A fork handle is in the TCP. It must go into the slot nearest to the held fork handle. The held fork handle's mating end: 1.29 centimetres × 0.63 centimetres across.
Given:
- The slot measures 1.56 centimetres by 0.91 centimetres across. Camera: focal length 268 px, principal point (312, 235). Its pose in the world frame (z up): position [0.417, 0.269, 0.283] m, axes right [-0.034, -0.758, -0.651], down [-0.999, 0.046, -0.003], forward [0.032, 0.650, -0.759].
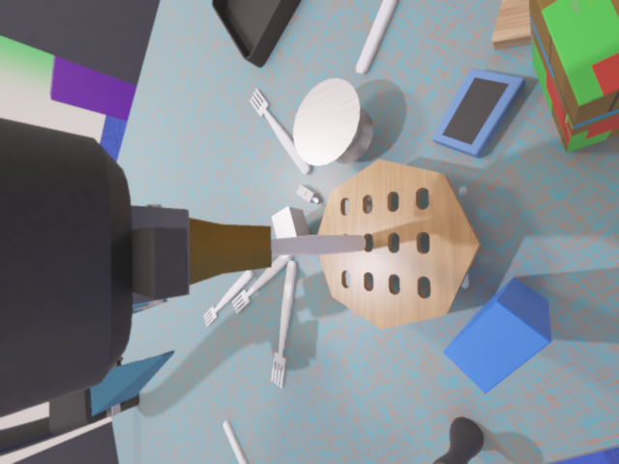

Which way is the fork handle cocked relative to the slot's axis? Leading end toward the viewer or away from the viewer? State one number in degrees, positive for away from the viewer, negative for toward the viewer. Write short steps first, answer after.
Leading end at (363, 243)
50 mm back along its center line: (323, 244)
If it were straight, that would be at (323, 244)
The difference has a component of 0.1 px away from the viewer
At about 1.22 px/mm, that's 0.1 / 1.22 = 0.1 mm
Its rear end leans asin(0.1 / 50) = 0° that way
Final answer: 0
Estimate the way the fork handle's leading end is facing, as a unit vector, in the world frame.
[0.01, 0.00, -1.00]
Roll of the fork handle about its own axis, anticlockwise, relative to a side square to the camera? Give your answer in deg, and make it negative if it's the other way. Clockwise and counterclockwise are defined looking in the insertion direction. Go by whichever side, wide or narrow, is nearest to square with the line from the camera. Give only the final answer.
-2
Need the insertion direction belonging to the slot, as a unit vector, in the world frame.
[0.00, 0.00, -1.00]
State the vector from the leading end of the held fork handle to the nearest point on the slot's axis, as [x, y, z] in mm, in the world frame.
[0.0, -0.6, 0.0]
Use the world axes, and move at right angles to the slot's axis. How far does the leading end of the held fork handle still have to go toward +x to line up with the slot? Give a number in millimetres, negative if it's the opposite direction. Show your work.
Move toward the bottom of the picture ≈ 0.0 mm, along [-1.00, 0.00, 0.00]
Move away from the viewer ≈ -0.6 mm, along [0.00, 1.00, 0.00]
x: 0.0 × -1.0 + -0.6 × 0.0 = 0.0 mm
Final answer: 0.0
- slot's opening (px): (367, 242)
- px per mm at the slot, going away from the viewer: 1.1
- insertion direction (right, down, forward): [0.65, 0.00, 0.76]
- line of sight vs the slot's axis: 29°
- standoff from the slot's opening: 6.3 mm
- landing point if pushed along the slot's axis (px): (367, 242)
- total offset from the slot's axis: 0.6 mm
